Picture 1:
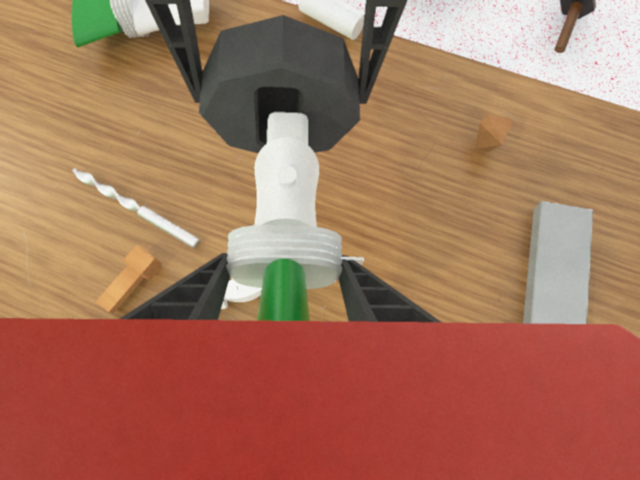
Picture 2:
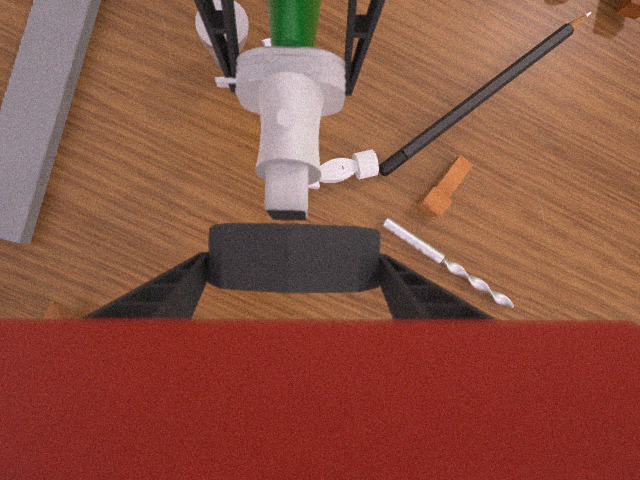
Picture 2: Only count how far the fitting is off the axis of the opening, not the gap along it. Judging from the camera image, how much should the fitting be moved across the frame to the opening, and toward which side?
3.0 mm toward the right
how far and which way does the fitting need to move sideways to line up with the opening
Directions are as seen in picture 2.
3.0 mm right
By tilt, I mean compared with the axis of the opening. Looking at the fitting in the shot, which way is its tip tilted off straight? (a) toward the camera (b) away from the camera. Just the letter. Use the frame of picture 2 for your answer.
a
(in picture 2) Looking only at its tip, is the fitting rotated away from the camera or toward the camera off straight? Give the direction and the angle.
Toward the camera, 3.0°
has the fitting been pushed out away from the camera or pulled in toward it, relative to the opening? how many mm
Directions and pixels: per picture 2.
pushed out away from the camera, 4.4 mm
